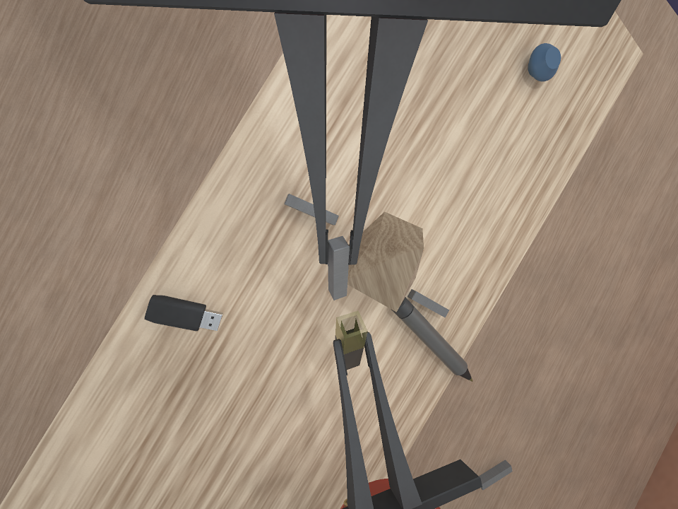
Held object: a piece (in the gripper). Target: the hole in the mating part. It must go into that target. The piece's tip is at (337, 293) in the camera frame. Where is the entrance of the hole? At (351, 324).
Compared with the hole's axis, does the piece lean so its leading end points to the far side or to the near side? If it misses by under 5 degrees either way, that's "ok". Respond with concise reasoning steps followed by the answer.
If it were straight, the piece would be seen about 34° from end-on
It's seen about 35° from end-on
Its tail end leans 35 - 34 = 1° to the far side, so its leading end points to the near side
=> ok
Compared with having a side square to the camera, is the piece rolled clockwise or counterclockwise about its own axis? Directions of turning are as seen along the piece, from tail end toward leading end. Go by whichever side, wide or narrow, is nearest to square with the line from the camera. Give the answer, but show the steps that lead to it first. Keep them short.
Across its leading end, its midline runs from (331, 295) to (343, 290)
Square to the camera, that would run from (330, 293) to (344, 293)
So it's rolled about 24° counterclockwise
=> Counterclockwise
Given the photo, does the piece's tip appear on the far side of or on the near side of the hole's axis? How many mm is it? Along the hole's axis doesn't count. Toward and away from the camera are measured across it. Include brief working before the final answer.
Leading end at (337, 293), hole at (351, 324)
Gap along the axis ≈ 6.3 mm
Pushed straight in, it lands at (337, 299)
Its miss has a component of 23.1 px to the far side
Scale that way ≈ 1.59 px/mm
Offset = 23.1 / 1.59 = 14.5 mm
=> 14.5 mm to the far side
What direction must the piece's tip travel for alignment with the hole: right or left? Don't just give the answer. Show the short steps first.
Leading end at (337, 293), hole at (351, 324)
Gap along the axis ≈ 6.3 mm
Pushed straight in, it lands at (337, 299)
Its miss has a component of 16.9 px left
Scale that way ≈ 1.81 px/mm
Offset = 16.9 / 1.81 = 9.3 mm
=> Right
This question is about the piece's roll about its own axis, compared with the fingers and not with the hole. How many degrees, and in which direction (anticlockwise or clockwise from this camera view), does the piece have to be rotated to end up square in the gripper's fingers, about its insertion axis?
24°, clockwise
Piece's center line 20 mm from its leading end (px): (337, 270)
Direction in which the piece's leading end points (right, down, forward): [-0.01, 0.68, 0.74]
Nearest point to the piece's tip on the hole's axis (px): (352, 318)
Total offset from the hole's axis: 17.2 mm
